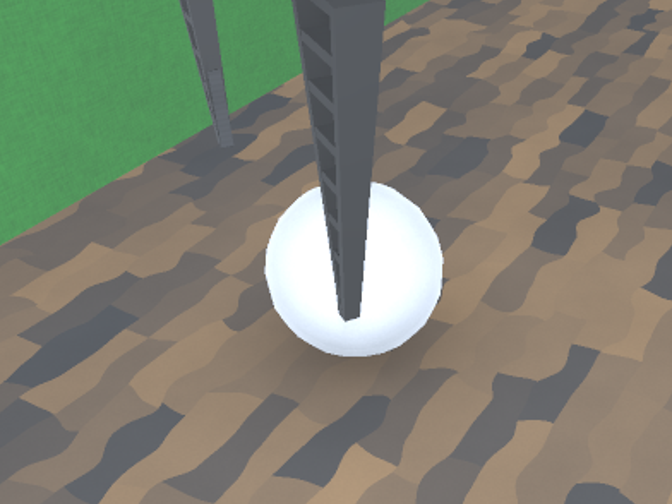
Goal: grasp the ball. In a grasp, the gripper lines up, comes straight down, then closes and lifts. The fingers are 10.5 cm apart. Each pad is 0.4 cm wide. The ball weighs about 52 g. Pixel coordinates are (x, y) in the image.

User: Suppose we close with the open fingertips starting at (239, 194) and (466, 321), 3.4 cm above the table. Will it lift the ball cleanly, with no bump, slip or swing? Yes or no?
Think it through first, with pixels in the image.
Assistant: Way in: clear.
The fingers overlap it by 2.1 cm from their tips.
Width at the pads: 5.2 cm
Once gripped, the pads press on it about 15° from head-on.
Weight: about 52 g
Center of mass: (355, 269), 0.3 cm horizontally from the middle of where it's gripped
The pads can hold that.
Answer: Yes
